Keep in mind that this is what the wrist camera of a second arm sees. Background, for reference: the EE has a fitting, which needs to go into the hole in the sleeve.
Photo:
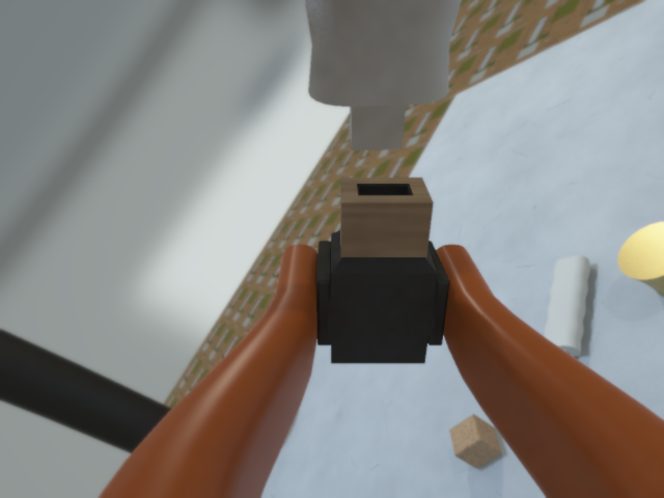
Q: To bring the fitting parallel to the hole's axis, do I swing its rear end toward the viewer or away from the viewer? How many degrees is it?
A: away, 10°

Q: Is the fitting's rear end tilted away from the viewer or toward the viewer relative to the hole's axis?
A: toward

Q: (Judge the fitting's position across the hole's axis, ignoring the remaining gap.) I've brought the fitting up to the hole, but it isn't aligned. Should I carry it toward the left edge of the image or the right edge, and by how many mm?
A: The right edge, 1.7 mm

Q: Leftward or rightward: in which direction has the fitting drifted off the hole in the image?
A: Leftward

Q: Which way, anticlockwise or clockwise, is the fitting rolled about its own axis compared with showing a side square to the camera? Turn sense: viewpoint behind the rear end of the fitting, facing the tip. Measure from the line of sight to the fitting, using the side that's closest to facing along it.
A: anticlockwise

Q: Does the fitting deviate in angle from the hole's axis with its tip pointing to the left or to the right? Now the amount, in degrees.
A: 0°

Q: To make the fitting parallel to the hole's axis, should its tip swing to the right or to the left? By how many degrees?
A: 0°

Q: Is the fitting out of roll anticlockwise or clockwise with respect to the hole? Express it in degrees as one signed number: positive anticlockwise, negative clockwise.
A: 3
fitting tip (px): [375, 144]
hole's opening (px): [384, 189]
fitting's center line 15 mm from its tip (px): [380, 34]
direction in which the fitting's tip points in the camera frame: [0.01, 0.76, 0.65]
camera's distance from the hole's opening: 7.2 cm
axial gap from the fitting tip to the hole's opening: 6.8 mm
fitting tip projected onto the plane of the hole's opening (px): [373, 187]
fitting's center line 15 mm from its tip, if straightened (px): [380, 30]
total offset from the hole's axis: 1.8 mm
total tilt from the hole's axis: 10°
